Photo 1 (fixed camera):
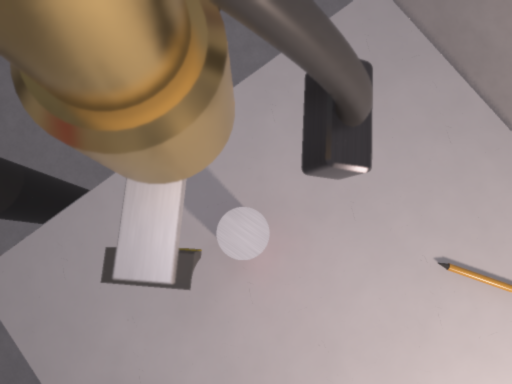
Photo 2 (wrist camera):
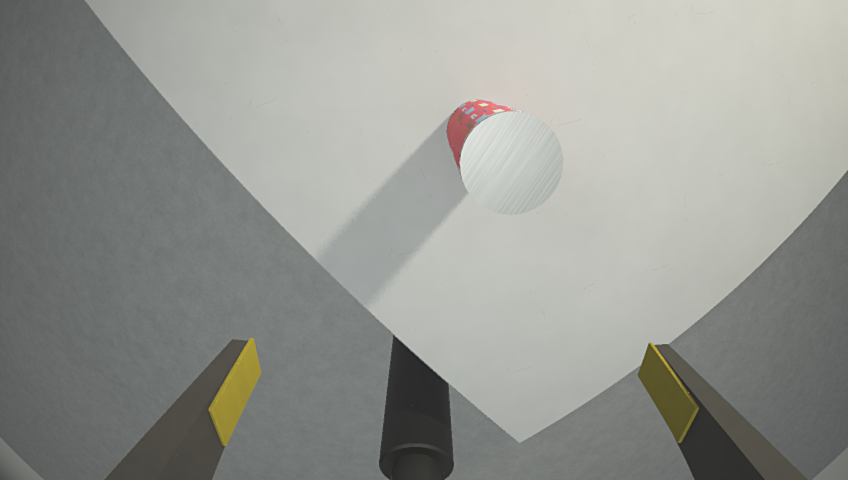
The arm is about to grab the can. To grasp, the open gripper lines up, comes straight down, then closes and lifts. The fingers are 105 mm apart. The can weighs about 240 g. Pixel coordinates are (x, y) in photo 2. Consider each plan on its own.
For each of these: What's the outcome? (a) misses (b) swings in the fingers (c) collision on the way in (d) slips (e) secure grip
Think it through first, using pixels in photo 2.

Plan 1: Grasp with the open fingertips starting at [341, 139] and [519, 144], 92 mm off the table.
Way in: a finger hits the can at [539, 146].
Answer: c

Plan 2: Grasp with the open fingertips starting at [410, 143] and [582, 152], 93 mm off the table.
Way in: clear.
The fingers overlap it by 41 mm from their tips.
Width at the pads: 52 mm
Once gripped, the pads press on it head-on.
Weight: about 240 g
Center of mass: [492, 144], 2 mm horizontally from the middle of where it's gripped
The pads can hold that.
Answer: e

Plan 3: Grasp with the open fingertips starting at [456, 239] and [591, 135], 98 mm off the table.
Way in: clear.
The fingers overlap it by 36 mm from their tips.
They meet a corner or a slope.
That's too steep for friction to hold.
Answer: d

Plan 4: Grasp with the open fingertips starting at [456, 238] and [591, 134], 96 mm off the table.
Way in: clear.
The fingers overlap it by 38 mm from their tips.
They meet a corner or a slope.
That's too steep for friction to hold.
Answer: d

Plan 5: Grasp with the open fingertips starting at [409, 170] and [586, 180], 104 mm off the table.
Way in: clear.
The fingers overlap it by 30 mm from their tips.
Width at the pads: 50 mm
Once gripped, the pads press on it about 15° from head-on.
Weight: about 240 g
Center of mass: [492, 144], 12 mm horizontally from the middle of where it's gripped
The pads can hold that.
Answer: e
